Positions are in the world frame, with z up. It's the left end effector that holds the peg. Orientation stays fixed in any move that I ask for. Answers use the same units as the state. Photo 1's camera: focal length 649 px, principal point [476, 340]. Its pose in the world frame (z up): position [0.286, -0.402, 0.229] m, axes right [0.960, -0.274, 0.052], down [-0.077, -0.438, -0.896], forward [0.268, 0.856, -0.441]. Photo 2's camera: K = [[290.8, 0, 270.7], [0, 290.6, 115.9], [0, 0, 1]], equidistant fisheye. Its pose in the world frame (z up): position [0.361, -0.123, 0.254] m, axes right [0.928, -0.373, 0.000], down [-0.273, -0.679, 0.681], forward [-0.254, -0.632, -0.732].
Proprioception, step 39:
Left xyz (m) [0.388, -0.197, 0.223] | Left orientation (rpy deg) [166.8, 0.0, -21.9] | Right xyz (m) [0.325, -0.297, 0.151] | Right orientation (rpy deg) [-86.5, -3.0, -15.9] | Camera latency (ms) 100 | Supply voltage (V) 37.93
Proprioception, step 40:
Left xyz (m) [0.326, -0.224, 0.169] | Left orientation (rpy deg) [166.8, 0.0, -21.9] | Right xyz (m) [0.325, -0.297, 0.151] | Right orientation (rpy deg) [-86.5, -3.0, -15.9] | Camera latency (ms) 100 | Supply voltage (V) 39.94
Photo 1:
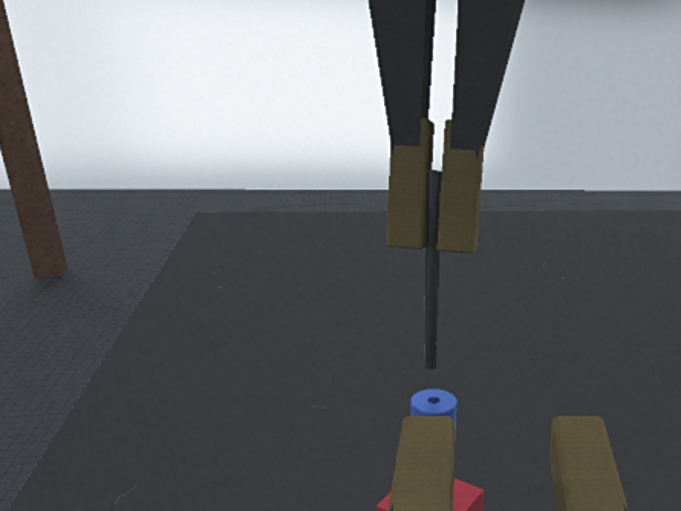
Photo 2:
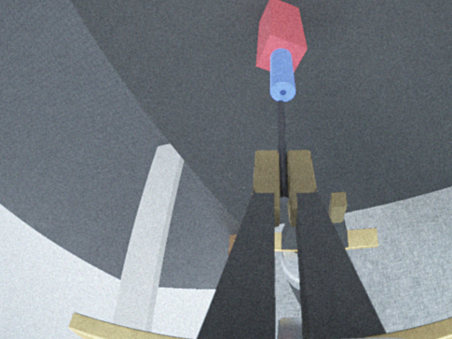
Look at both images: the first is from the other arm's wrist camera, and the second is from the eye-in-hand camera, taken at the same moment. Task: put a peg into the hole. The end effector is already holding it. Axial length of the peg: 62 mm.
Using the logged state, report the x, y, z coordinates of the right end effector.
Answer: [0.325, -0.297, 0.151]
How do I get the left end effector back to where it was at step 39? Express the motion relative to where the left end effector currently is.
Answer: [0.062, 0.027, 0.054]
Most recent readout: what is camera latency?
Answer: 100 ms
